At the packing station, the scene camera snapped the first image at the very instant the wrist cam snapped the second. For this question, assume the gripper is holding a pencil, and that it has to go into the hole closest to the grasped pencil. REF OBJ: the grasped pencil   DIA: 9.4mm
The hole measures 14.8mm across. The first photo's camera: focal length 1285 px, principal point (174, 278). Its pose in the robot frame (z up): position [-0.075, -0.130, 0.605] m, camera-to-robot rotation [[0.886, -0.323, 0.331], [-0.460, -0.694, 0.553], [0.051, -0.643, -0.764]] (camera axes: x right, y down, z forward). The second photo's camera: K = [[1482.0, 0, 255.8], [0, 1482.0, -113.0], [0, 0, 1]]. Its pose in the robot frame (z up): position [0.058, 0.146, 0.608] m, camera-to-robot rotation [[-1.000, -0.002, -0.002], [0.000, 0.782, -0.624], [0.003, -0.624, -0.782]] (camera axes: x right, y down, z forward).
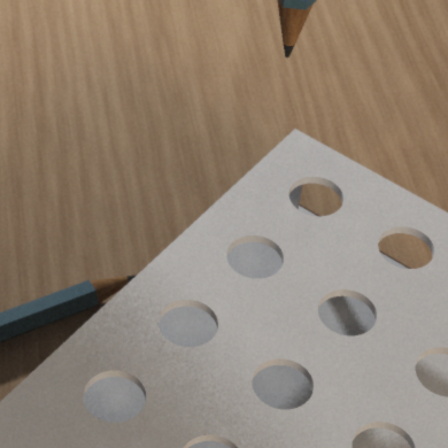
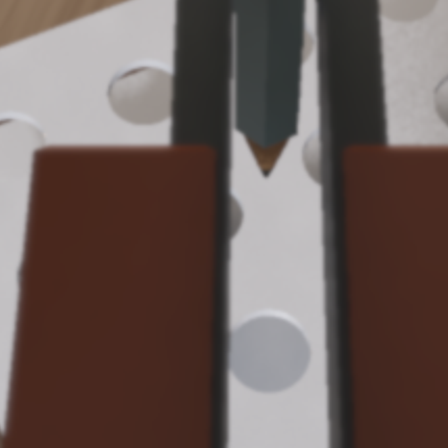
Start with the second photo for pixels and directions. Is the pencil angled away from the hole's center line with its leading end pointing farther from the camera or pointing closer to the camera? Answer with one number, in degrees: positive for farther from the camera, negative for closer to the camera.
0

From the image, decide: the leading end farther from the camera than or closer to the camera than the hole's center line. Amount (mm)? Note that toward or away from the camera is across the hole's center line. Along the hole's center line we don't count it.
closer, 0.7 mm

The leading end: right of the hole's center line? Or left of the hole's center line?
left

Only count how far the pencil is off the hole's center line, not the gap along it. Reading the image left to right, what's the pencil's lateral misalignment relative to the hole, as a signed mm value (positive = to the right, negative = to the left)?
-0.9 mm

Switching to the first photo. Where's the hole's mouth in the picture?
(255, 256)

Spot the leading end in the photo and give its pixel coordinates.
(287, 56)

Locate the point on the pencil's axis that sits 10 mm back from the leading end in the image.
(292, 20)

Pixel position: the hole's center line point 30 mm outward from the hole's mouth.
(267, 174)

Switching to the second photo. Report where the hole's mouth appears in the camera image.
(268, 350)

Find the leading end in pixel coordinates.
(266, 174)

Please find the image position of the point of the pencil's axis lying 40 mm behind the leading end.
(270, 14)

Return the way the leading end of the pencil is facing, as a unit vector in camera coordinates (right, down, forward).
[-0.01, 0.62, 0.78]

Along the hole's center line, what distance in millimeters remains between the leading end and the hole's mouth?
65.9 mm

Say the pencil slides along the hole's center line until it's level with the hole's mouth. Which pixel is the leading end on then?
(263, 354)

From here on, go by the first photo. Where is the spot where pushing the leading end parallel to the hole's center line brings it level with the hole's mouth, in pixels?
(257, 253)
